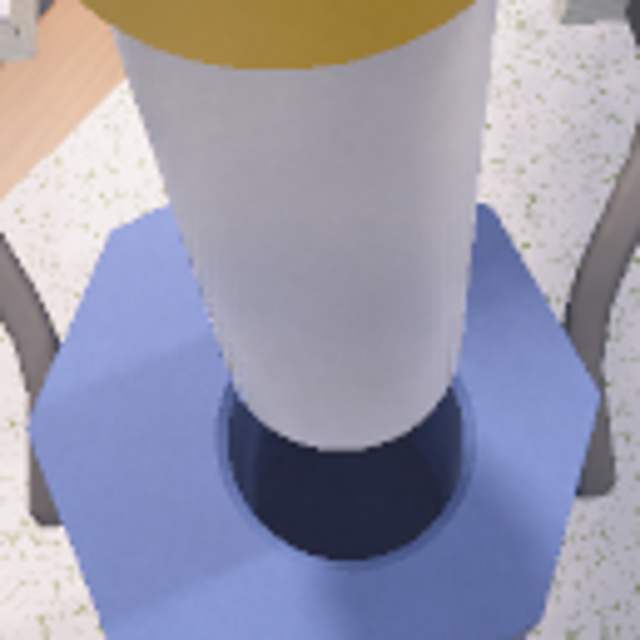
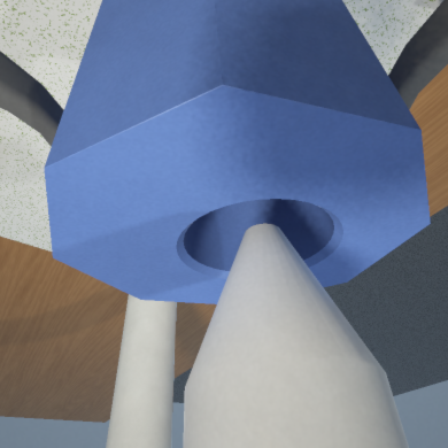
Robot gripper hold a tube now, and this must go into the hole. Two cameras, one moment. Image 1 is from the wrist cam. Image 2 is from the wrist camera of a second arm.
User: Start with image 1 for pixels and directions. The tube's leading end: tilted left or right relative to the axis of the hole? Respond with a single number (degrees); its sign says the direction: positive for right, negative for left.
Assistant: 1
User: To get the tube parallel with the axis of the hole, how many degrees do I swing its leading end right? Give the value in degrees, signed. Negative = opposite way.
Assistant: -1
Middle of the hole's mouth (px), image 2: (259,246)
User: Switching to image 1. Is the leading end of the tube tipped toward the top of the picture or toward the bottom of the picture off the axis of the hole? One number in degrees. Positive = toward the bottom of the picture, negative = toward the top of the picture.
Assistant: 2
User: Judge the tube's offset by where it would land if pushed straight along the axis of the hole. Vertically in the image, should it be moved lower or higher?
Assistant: Lower
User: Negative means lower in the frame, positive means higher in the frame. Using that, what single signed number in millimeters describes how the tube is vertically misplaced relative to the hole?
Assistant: +6 mm
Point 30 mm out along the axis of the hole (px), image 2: (284,429)
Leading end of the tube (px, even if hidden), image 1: (347,388)
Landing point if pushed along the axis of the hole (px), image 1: (347,389)
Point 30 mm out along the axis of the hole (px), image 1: (341,374)
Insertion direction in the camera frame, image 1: [0.06, 0.47, 0.88]
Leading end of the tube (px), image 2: (262,233)
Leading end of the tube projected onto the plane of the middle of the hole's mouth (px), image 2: (262,232)
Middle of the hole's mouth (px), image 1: (345,433)
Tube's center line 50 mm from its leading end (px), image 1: (331,250)
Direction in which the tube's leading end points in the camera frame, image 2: [-0.03, -0.74, 0.67]
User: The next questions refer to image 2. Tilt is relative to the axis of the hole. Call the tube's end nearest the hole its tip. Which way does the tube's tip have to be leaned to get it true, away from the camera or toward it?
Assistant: Toward
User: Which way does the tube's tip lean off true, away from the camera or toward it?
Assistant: Away
